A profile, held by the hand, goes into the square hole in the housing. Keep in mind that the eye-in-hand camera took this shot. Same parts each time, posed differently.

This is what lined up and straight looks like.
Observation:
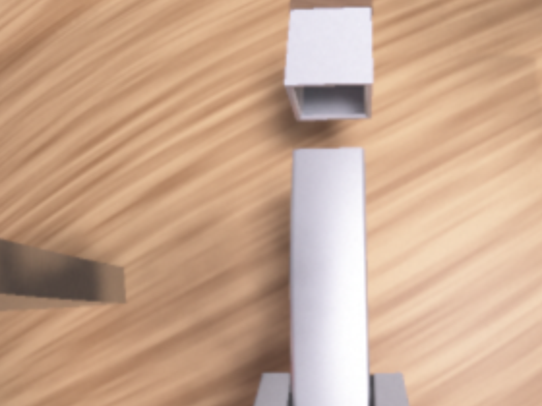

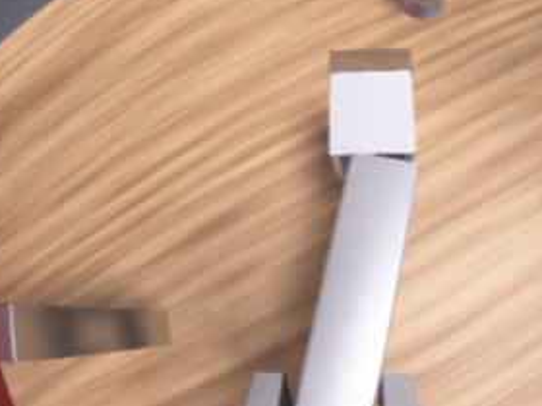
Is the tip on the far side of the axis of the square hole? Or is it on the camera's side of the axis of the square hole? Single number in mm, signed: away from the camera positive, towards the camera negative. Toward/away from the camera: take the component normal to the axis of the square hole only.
-4.4
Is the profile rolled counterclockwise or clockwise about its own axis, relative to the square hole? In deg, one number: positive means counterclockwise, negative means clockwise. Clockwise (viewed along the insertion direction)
0
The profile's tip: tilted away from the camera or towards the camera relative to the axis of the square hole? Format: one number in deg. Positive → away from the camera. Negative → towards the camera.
6
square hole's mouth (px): x=373, y=166
